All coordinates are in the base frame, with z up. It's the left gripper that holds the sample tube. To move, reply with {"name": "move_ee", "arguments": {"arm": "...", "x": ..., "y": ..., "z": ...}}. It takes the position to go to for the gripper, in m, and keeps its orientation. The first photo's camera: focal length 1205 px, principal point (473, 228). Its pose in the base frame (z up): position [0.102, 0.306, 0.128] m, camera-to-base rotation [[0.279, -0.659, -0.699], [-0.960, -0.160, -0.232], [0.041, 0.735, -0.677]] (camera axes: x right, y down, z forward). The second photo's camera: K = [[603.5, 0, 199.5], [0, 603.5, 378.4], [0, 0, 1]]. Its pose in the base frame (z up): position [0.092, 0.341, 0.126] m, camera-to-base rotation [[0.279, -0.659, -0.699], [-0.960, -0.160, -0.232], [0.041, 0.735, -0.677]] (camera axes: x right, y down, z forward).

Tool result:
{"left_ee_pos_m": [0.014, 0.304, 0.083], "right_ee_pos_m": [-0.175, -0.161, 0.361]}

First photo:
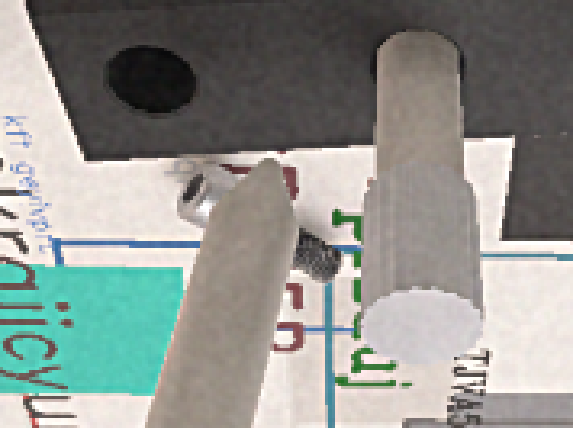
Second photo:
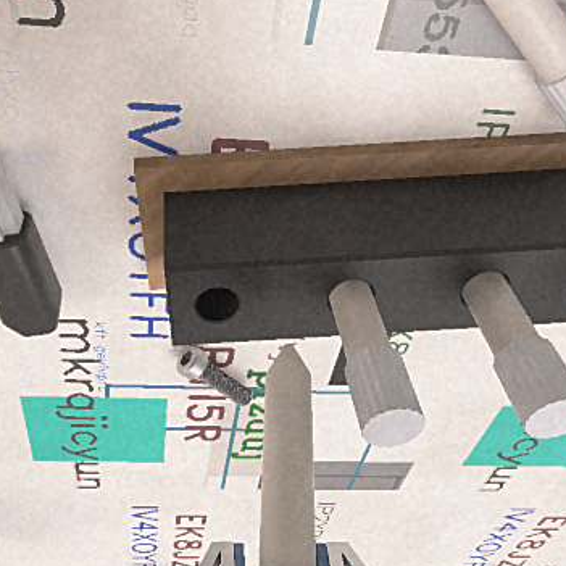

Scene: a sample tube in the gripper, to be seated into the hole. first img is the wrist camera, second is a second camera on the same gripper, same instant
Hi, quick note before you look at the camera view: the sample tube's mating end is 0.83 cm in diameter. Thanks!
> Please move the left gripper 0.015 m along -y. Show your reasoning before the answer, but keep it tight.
Now at [0.014, 0.304, 0.083]
Move by [0.000, -0.015, 0.000]
x: 0.014 + 0.000 = 0.014
y: 0.304 - 0.015 = 0.289
z: 0.083 + 0.000 = 0.083
Answer: {"name": "move_ee", "arguments": {"arm": "left", "x": 0.014, "y": 0.289, "z": 0.083}}
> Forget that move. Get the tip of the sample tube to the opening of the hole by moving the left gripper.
{"name": "move_ee", "arguments": {"arm": "left", "x": 0.011, "y": 0.316, "z": 0.071}}
